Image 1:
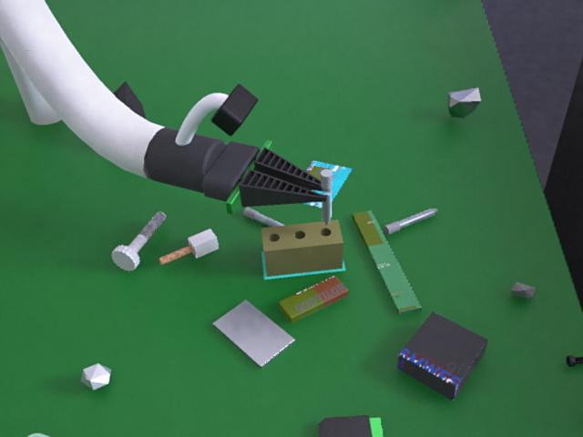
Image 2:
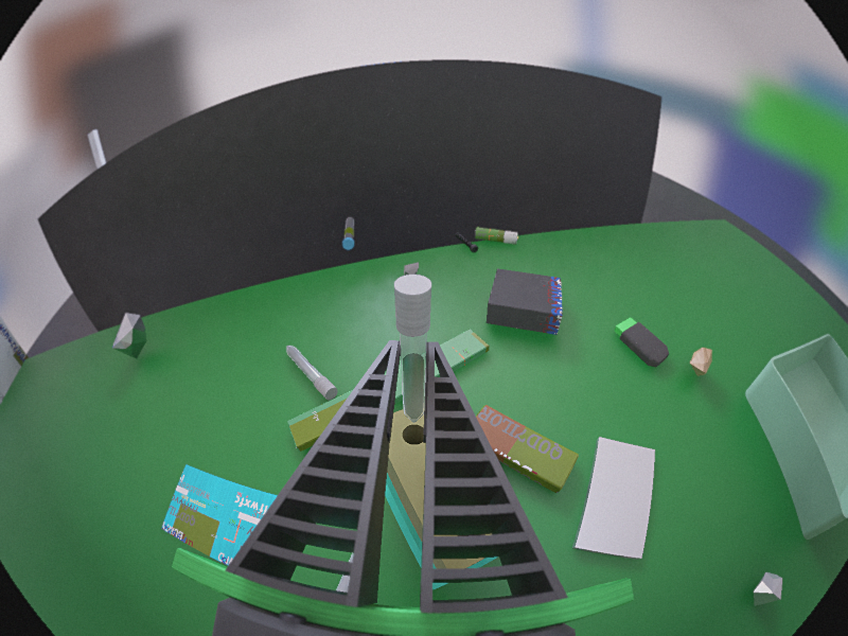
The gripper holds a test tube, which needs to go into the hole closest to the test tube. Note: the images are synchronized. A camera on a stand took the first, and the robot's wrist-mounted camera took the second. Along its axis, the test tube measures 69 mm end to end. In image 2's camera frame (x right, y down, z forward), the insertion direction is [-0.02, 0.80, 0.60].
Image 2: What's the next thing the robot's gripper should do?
It's lined up and straight, so slide it straight in.

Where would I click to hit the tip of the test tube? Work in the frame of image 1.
[326, 224]

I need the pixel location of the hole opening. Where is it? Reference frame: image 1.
[325, 232]

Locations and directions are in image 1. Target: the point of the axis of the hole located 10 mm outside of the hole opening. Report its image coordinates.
[325, 225]

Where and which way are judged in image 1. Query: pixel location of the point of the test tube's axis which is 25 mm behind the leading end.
[326, 207]

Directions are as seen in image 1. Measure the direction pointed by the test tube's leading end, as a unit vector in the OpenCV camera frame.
[0.04, 0.69, 0.72]

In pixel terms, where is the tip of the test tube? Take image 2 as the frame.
[414, 420]

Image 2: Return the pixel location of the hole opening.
[414, 434]

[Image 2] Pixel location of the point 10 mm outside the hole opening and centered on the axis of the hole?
[414, 423]

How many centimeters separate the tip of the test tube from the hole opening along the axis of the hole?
1.09 cm

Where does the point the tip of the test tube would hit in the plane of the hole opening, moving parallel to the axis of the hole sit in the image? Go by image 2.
[414, 433]

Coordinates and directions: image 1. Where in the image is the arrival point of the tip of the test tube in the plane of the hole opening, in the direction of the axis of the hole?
[326, 232]

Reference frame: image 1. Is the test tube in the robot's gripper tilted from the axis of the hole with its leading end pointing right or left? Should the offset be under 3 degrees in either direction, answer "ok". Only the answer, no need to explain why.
ok
